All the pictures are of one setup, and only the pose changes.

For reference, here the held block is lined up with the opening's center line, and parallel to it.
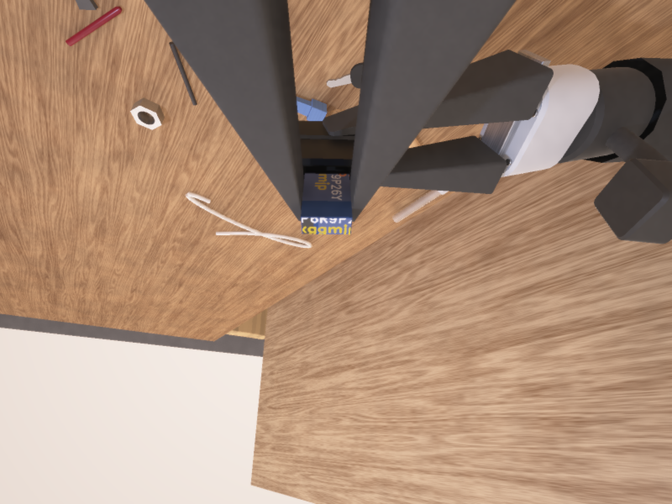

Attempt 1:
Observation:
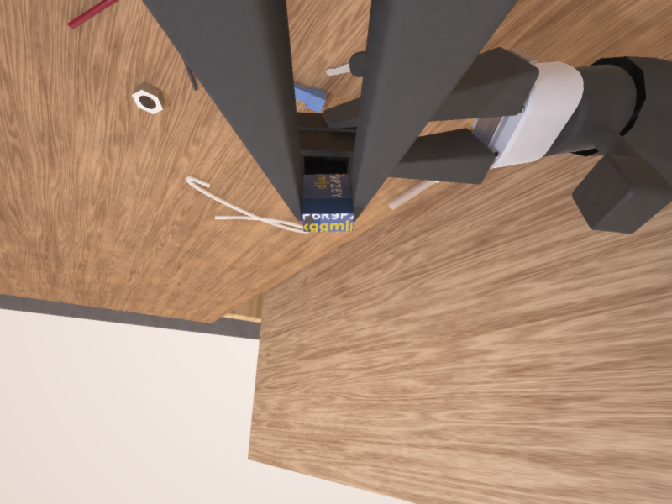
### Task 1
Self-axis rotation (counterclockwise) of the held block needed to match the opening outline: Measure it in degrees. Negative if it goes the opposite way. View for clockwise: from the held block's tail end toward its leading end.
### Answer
-1.1
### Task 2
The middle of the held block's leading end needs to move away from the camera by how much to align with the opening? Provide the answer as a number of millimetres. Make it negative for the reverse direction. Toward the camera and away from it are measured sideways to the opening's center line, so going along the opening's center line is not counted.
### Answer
3.4
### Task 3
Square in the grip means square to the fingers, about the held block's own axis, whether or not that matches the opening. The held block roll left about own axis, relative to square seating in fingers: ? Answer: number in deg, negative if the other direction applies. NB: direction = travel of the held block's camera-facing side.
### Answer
0.2
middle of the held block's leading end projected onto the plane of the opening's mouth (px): (326, 164)
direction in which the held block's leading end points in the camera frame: [-0.06, -0.69, 0.72]

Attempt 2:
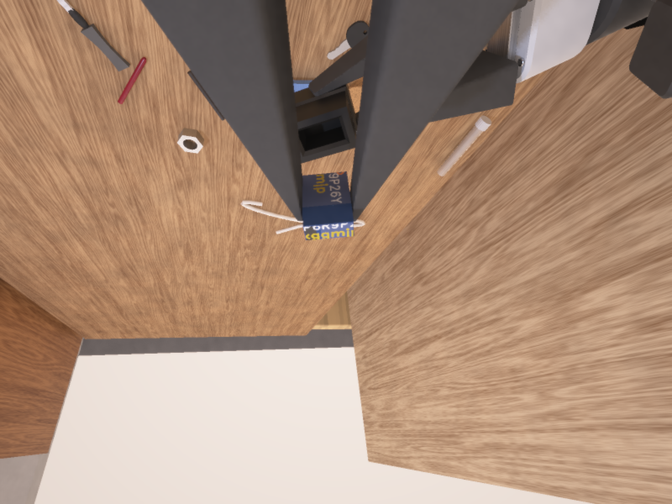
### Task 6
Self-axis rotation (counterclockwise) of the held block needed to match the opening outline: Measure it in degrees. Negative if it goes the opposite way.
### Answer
13.9
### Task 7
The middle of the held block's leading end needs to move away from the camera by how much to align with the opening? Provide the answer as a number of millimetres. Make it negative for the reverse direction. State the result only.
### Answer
-7.1
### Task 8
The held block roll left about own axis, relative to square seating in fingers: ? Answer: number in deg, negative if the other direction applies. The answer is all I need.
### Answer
4.9
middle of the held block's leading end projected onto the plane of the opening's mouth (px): (325, 148)
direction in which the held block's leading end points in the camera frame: [-0.07, -0.82, 0.56]

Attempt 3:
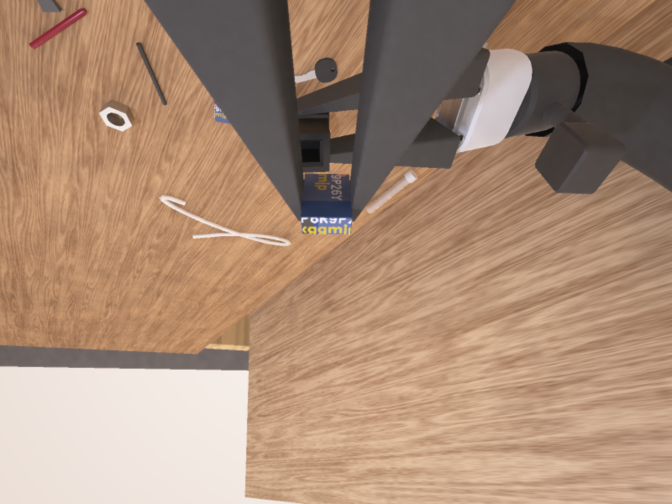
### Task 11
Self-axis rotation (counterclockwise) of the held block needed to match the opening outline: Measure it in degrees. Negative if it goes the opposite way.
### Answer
-0.1
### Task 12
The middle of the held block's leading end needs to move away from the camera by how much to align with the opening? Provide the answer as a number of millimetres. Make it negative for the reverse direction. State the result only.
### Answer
-2.2
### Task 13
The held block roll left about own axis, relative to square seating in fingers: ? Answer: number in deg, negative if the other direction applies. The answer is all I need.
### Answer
0.0
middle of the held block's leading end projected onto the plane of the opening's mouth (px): (322, 155)
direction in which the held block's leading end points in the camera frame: [-0.01, -0.75, 0.66]

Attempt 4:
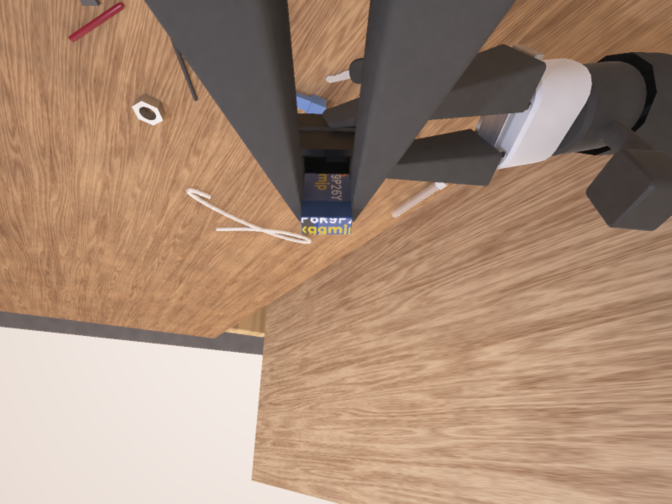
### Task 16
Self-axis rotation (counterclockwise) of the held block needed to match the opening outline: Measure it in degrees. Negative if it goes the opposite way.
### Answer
0.0
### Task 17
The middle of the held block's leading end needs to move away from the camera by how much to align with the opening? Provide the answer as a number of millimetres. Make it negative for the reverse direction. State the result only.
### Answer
-0.4
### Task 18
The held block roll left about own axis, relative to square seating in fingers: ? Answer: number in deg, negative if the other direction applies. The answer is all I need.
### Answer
0.0
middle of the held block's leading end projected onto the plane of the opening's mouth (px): (327, 170)
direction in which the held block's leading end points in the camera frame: [-0.01, -0.75, 0.66]

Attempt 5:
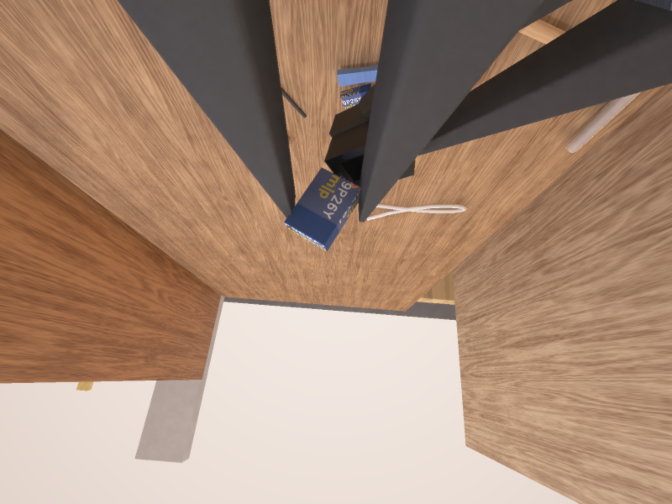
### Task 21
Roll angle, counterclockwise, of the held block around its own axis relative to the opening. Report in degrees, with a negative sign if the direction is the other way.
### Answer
-33.8
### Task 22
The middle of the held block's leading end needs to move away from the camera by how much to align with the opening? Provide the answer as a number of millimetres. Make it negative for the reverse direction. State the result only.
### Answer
-8.0
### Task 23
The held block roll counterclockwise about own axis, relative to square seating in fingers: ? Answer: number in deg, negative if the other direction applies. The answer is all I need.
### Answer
8.7
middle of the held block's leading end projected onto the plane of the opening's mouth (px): (344, 174)
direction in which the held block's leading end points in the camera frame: [0.52, -0.83, 0.18]

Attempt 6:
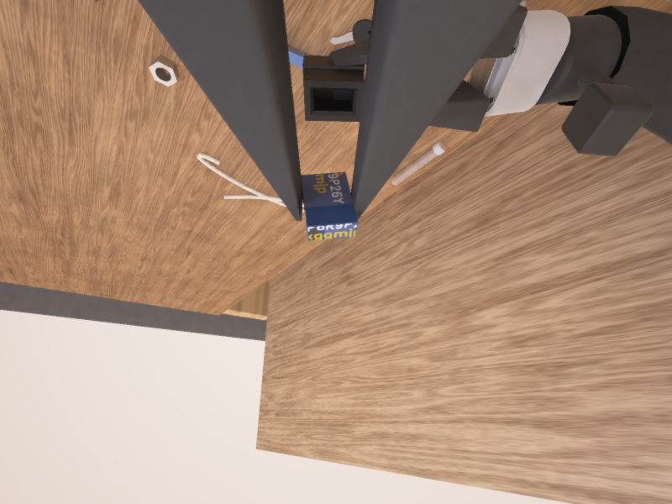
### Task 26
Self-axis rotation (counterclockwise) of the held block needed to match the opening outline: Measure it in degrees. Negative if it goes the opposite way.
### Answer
0.0
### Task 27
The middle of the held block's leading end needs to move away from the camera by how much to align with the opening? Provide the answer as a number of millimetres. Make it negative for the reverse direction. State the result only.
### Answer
-11.0
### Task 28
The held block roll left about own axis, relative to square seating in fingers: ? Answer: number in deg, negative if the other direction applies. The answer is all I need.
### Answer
-0.4
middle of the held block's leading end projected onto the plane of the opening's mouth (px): (324, 119)
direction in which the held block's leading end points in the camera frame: [-0.15, -0.83, 0.55]

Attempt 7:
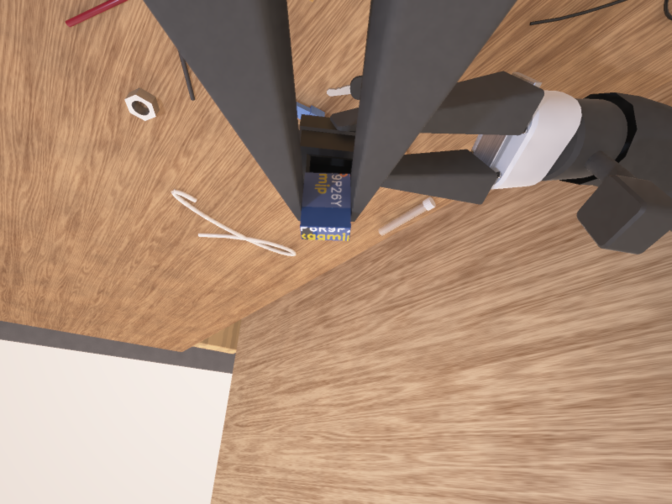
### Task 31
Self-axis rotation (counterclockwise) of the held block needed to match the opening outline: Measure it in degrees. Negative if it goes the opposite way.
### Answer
-5.5
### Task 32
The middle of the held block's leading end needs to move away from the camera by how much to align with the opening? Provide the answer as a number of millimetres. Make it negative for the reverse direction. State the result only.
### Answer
0.4
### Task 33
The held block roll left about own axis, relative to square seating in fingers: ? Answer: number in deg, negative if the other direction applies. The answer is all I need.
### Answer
0.1
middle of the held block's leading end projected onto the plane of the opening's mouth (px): (327, 170)
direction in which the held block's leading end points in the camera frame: [0.02, -0.86, 0.51]
